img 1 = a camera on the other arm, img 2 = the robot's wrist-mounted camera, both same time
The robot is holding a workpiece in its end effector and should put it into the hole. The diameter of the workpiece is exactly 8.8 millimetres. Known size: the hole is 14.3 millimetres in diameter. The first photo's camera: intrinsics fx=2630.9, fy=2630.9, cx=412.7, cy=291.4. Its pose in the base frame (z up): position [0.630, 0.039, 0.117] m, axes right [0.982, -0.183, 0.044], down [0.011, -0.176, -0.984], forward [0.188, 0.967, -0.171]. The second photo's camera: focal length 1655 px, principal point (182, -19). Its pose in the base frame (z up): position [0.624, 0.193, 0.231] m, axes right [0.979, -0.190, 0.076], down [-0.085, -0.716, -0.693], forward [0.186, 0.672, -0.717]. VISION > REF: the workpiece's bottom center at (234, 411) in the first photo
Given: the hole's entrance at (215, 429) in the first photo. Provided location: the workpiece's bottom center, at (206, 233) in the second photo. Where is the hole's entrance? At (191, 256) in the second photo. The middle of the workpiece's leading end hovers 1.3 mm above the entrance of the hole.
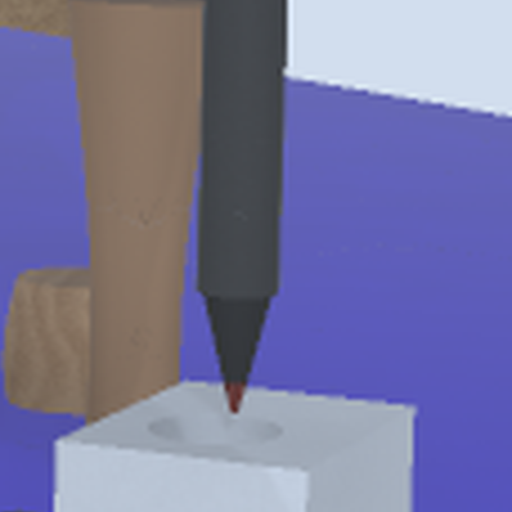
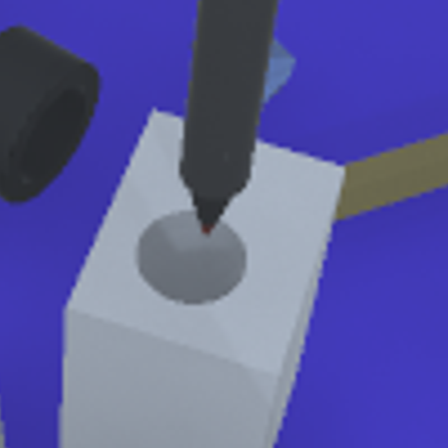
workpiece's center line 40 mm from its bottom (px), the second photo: (235, 24)
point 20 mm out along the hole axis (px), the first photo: (221, 242)
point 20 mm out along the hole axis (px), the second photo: (204, 160)
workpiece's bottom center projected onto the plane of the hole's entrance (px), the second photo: (205, 239)
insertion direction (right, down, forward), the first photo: [-0.04, 0.98, 0.17]
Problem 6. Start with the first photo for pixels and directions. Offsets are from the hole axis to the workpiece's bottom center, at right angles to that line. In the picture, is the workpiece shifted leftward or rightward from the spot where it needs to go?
It's shifted rightward.
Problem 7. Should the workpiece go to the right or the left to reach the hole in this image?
The left
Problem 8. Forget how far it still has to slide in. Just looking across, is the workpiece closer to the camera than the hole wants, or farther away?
farther away
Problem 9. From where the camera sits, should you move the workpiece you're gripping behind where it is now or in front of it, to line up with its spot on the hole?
In front
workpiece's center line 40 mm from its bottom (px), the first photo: (244, 37)
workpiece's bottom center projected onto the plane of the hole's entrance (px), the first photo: (234, 424)
